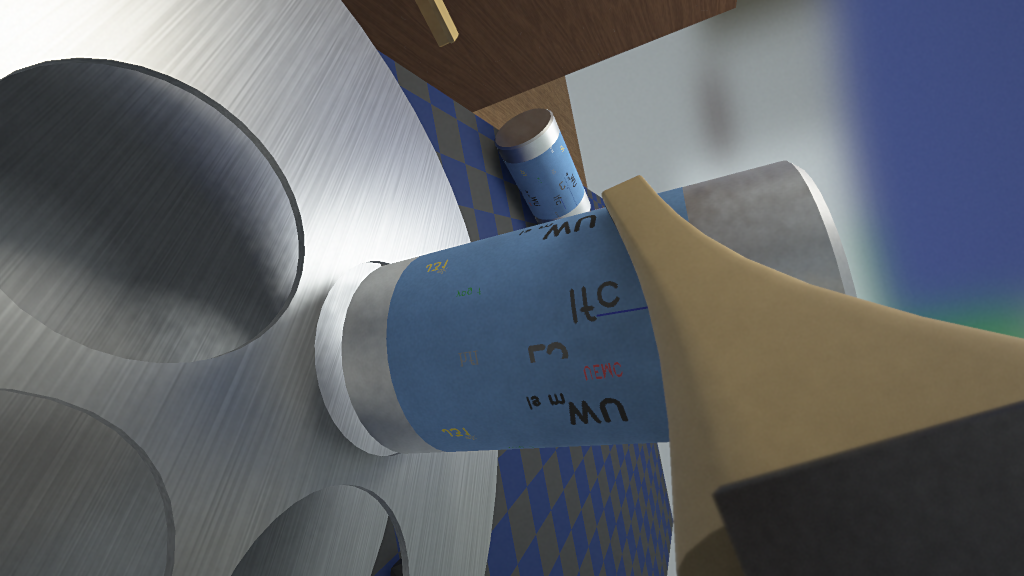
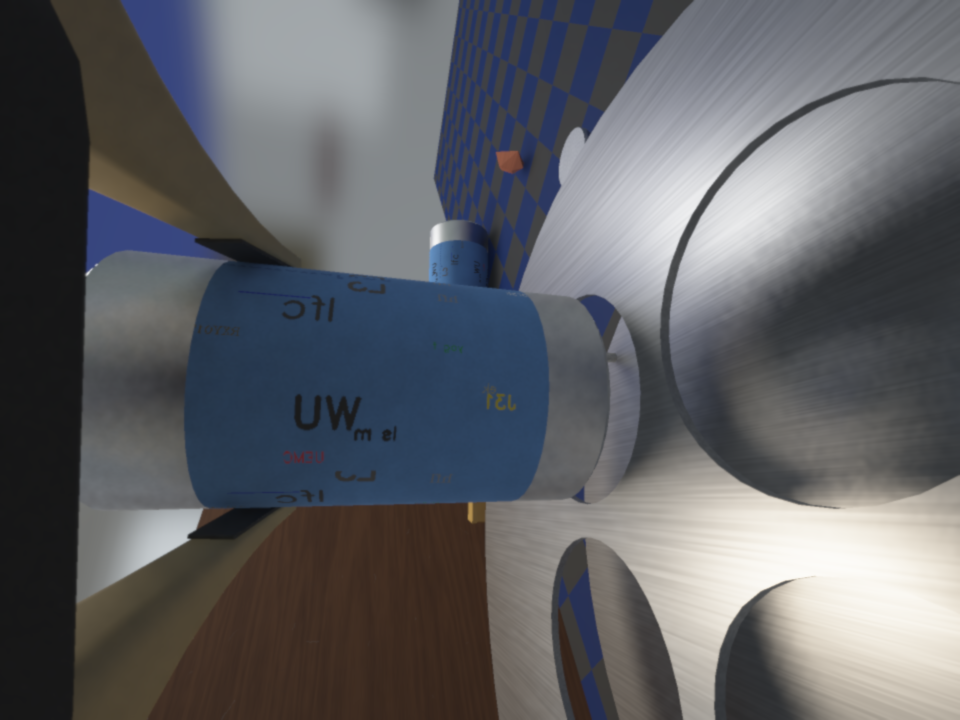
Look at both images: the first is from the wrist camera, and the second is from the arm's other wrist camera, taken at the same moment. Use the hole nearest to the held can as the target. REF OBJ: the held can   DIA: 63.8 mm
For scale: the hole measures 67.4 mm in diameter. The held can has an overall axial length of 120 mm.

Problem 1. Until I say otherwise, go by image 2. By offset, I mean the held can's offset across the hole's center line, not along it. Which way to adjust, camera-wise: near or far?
Far.
